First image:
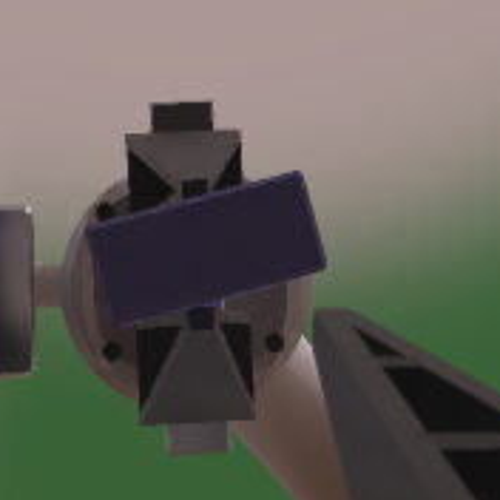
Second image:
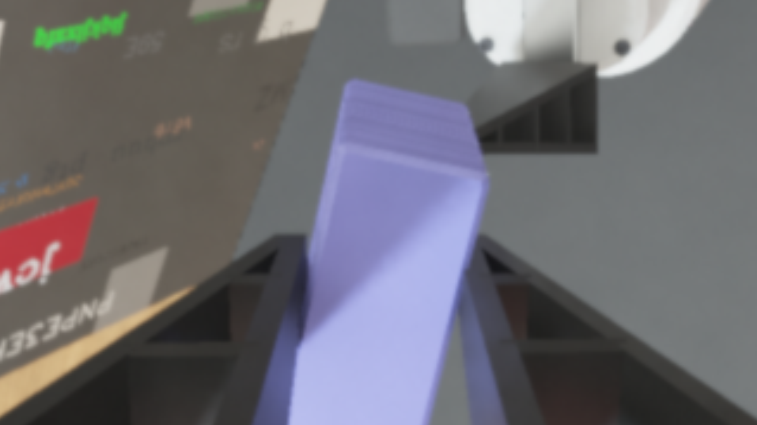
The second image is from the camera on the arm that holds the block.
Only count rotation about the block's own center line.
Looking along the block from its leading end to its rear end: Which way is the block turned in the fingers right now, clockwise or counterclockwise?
counterclockwise
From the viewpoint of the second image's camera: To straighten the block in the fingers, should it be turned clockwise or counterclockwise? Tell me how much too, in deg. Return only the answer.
12° counterclockwise
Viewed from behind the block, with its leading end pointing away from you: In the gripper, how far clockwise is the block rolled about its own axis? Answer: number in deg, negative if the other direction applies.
12
